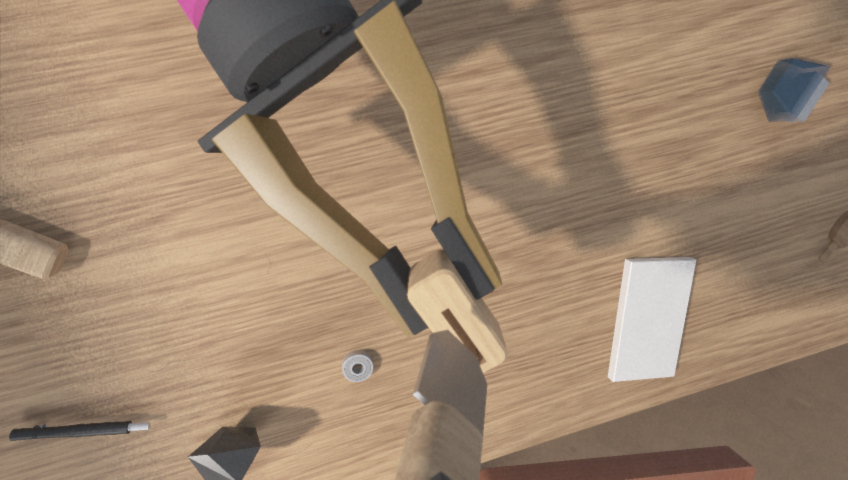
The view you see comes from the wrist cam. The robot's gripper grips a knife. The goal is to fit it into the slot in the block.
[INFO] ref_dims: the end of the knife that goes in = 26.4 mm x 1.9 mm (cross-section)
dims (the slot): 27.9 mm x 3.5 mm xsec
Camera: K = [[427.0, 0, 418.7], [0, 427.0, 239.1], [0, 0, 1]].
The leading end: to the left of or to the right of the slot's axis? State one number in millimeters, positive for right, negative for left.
-1.3
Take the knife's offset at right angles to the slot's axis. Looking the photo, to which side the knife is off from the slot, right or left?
Left
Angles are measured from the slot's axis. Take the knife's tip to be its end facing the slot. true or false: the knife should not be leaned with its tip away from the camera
false
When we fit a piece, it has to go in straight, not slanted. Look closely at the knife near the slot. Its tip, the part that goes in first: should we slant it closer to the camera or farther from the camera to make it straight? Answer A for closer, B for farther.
B
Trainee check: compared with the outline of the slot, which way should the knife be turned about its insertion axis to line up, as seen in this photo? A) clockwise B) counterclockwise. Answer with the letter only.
A
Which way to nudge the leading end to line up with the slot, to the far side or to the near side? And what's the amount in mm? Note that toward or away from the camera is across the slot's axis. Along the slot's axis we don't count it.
far side, 5.5 mm
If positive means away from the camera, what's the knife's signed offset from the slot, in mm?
-5.5 mm
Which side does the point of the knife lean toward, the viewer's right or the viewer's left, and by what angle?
The viewer's right, 11.7°
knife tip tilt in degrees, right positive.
11.7
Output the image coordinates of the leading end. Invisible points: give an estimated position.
(461, 344)
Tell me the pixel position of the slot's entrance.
(464, 337)
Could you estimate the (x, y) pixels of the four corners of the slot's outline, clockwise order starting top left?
(440, 312), (448, 307), (487, 361), (479, 365)
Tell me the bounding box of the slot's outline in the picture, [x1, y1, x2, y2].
[440, 307, 487, 365]
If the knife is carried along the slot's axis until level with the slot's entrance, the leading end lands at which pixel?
(459, 325)
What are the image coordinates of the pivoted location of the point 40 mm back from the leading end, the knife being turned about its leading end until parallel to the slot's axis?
(474, 432)
